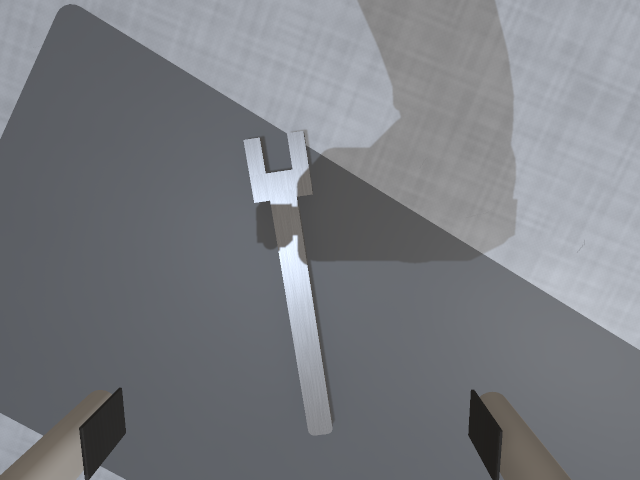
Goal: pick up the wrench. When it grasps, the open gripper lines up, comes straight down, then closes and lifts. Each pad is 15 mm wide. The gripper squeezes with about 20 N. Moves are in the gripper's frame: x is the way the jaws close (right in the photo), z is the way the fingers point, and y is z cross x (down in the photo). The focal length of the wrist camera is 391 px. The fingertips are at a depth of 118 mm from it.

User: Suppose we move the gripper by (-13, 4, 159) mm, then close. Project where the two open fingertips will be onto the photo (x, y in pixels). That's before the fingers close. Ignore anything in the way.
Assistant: (222, 283) and (369, 283)

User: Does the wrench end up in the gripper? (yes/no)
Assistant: no

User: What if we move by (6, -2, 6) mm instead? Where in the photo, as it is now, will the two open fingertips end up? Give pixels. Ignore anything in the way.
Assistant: (151, 395) and (482, 396)

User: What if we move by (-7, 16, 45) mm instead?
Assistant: (165, 381) and (411, 382)
